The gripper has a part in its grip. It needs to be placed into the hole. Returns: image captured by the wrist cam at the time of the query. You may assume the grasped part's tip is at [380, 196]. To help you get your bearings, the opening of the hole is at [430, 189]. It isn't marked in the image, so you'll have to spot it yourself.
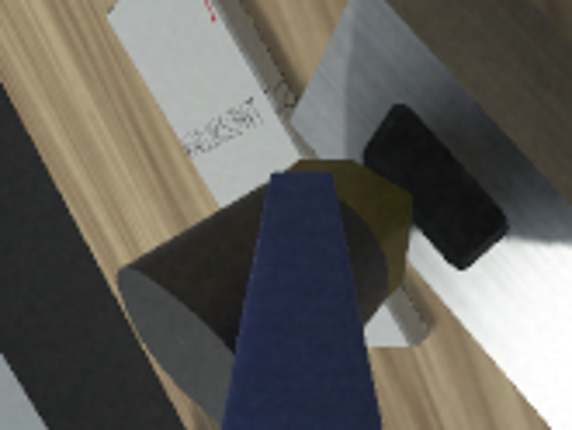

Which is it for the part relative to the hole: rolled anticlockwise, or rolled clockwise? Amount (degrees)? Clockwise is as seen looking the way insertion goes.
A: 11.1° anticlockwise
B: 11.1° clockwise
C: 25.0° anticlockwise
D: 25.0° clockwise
C
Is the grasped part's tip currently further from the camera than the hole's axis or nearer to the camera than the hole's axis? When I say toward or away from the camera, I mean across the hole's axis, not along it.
further
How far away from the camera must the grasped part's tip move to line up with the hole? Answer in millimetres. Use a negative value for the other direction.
-8.0
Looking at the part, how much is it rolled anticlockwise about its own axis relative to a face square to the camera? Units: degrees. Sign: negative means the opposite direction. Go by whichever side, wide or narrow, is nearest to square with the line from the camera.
31.5
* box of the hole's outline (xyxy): [365, 106, 505, 266]
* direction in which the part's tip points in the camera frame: [0.68, -0.59, 0.43]
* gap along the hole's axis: 0.6 mm
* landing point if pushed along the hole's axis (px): [383, 193]
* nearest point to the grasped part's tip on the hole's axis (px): [427, 192]
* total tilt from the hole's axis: 5.0°
